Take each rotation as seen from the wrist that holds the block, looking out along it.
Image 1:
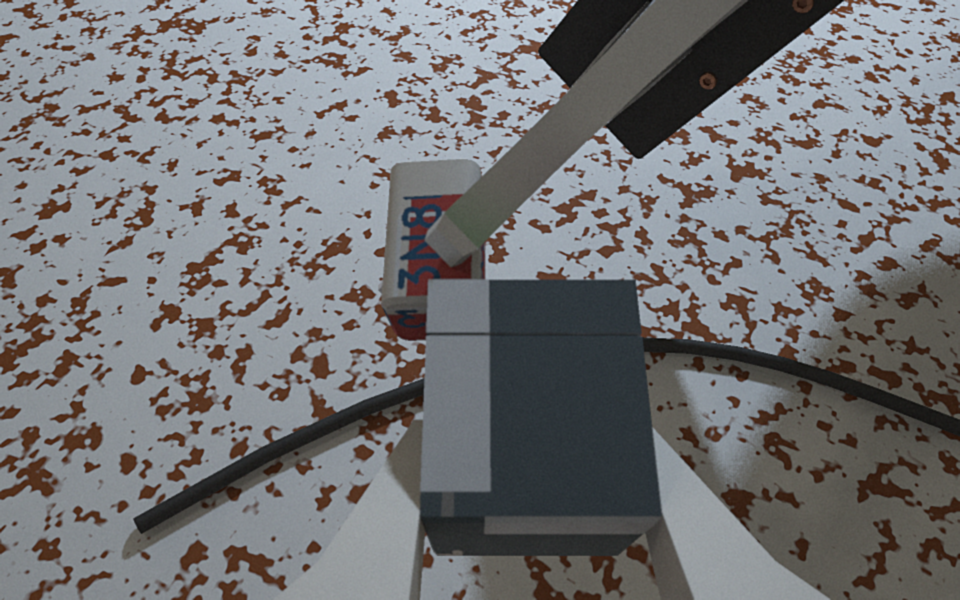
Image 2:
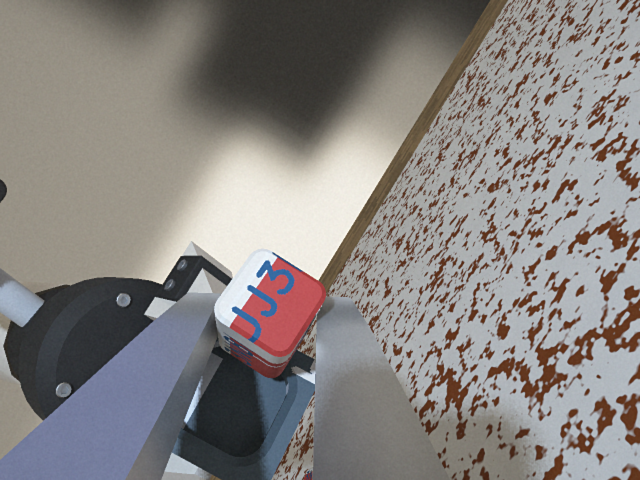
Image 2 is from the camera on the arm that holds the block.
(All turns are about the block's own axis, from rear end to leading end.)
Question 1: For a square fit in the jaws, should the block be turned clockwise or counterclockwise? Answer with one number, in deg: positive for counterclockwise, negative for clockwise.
30.0

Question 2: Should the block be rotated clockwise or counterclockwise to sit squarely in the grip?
counterclockwise
